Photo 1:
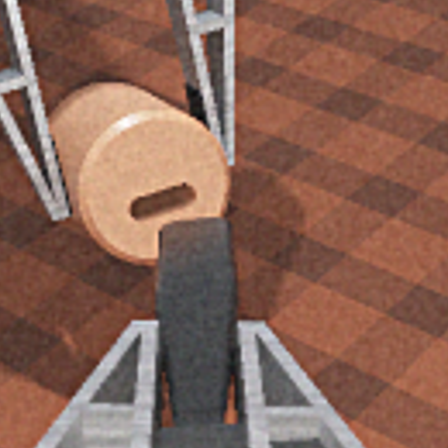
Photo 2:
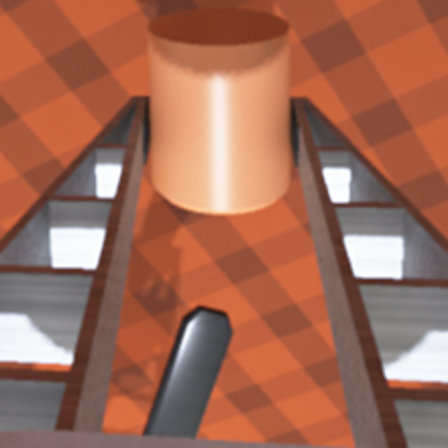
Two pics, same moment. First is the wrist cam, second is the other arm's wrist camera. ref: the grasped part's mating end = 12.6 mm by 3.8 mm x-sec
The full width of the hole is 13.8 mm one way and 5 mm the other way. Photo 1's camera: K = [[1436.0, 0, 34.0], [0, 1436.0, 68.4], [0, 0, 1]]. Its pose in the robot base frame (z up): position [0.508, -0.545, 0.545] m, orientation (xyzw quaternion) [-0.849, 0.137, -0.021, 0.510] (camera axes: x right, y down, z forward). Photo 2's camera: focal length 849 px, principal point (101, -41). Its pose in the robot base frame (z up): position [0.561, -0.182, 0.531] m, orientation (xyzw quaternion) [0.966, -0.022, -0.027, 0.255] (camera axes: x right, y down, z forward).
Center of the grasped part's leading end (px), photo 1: (196, 224)
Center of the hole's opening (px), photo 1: (162, 202)
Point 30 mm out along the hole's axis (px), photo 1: (213, 242)
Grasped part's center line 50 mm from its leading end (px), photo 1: (197, 334)
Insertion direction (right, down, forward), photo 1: [-0.21, -0.14, 0.97]
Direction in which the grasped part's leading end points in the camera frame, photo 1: [0.10, -0.20, 0.97]
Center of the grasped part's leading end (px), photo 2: (212, 310)
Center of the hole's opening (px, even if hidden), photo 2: (222, 178)
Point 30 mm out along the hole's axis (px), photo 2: (223, 296)
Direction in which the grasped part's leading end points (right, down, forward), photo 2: [0.28, -0.94, -0.20]
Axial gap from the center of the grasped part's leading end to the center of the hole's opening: 30.8 mm
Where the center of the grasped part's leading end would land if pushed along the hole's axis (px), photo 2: (210, 187)
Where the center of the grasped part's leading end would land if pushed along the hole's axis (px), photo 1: (145, 185)

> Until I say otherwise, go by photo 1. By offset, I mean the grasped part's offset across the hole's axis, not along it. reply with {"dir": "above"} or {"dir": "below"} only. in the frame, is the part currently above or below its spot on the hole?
{"dir": "above"}

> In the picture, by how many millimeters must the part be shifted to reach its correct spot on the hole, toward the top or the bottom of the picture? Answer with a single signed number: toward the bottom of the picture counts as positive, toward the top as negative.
+3.6 mm

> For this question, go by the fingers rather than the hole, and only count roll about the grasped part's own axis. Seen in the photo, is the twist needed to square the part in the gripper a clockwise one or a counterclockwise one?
It's a clockwise twist.

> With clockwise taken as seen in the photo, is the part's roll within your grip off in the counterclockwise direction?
Yes

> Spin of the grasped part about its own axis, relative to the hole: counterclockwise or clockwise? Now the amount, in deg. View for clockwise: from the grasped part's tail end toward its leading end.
Clockwise, 7 degrees

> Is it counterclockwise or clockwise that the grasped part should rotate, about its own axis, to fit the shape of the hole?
Counterclockwise

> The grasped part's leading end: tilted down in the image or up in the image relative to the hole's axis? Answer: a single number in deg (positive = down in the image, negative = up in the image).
-3

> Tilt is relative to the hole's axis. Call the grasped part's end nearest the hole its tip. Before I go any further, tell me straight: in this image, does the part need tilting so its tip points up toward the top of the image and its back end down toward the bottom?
No

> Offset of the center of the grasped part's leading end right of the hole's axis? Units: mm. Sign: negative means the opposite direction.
-3.6

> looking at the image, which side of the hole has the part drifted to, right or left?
left

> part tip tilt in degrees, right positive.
18

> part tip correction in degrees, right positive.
-18

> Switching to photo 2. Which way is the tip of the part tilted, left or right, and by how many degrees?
Right, 18 degrees

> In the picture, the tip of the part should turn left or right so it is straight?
left
